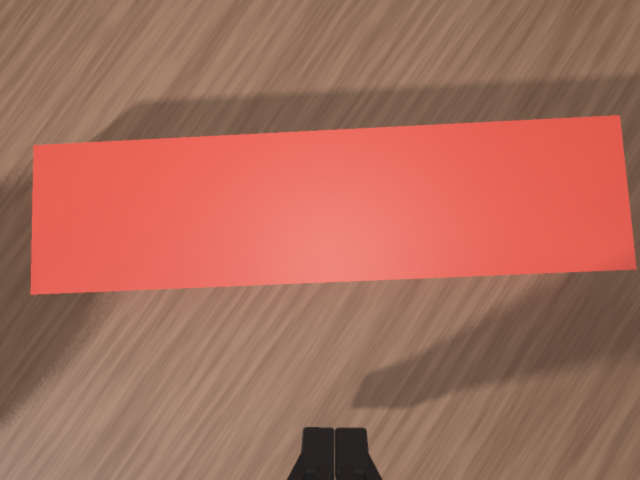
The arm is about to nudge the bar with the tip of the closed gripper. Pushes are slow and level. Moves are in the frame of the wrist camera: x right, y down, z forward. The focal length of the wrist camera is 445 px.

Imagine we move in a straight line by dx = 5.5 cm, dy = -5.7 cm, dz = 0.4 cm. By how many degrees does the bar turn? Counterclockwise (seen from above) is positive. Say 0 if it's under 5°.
10

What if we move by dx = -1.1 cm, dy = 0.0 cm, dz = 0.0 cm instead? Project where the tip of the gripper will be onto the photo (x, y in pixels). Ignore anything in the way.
(291, 436)
